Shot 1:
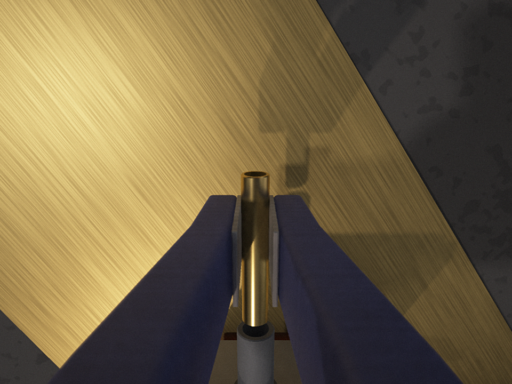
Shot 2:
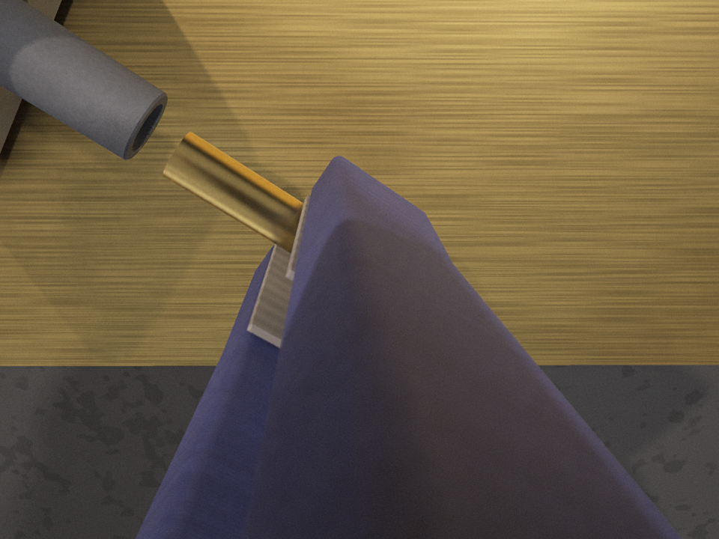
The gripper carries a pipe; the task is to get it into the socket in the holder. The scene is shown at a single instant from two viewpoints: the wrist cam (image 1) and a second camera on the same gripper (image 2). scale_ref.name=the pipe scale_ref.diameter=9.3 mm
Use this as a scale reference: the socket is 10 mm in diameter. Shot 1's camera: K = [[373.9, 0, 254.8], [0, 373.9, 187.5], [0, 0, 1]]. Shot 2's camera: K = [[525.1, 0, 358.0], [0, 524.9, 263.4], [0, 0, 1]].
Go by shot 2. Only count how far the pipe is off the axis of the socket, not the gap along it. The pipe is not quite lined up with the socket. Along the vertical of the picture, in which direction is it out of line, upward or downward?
Downward
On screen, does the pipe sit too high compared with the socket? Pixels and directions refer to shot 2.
No
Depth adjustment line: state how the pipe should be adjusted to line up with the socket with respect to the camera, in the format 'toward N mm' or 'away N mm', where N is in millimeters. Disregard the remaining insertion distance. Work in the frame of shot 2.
away 3.3 mm
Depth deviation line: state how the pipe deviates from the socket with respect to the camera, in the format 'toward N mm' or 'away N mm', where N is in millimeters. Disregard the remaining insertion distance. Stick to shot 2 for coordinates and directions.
toward 3.3 mm
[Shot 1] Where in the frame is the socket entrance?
[255, 328]
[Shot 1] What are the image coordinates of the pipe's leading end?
[255, 318]
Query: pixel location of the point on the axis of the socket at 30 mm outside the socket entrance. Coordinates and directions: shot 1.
[255, 254]
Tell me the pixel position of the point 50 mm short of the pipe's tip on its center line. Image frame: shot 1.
[255, 183]
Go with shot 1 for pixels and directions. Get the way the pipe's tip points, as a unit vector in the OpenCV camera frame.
[0.00, 0.96, 0.27]
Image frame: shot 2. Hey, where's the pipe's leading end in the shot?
[176, 153]
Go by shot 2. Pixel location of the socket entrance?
[147, 128]
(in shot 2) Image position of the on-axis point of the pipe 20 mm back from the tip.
[274, 214]
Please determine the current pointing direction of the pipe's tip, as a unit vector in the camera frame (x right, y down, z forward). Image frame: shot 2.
[-0.82, -0.51, -0.26]
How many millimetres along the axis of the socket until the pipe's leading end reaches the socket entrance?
6.9 mm
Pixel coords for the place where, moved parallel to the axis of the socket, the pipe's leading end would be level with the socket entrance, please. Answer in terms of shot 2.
[140, 131]
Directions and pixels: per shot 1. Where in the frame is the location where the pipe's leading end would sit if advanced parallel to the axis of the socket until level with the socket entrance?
[255, 334]
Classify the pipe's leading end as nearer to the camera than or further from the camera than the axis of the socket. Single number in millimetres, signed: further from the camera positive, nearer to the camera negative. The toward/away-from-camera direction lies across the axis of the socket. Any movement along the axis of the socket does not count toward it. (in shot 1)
-3.5
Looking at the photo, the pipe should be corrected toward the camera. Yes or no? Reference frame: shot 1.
No
